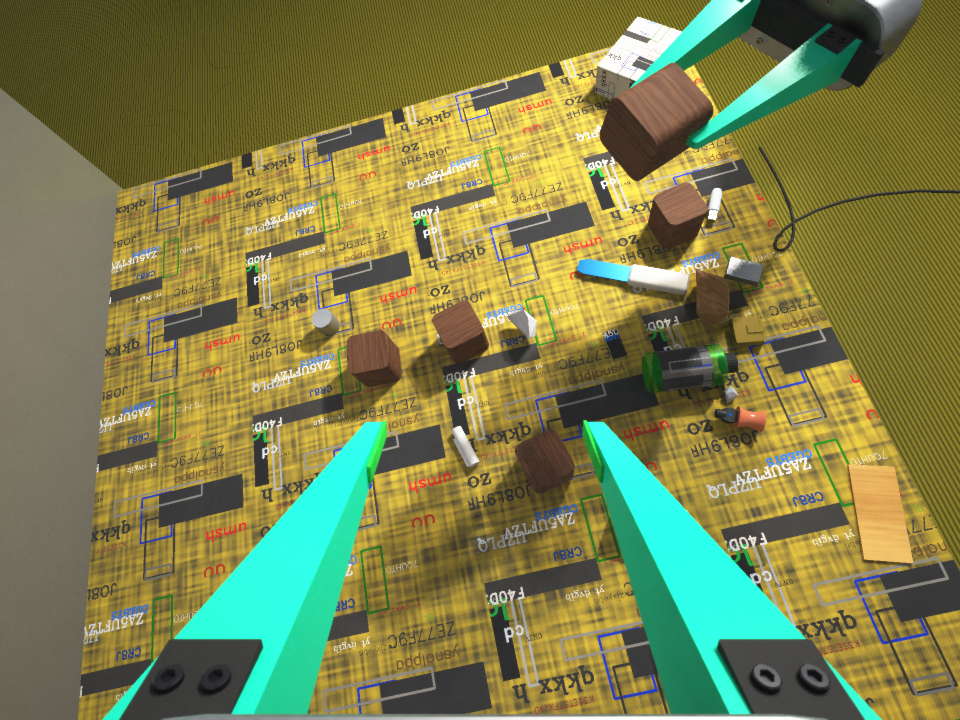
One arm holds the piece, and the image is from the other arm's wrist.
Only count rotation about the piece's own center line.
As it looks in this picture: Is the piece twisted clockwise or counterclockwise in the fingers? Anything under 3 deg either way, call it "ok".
clockwise

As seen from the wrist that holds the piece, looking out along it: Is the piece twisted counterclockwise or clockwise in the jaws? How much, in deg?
counterclockwise, 13 deg

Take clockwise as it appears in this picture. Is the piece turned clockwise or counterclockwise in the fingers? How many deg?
clockwise, 13 deg
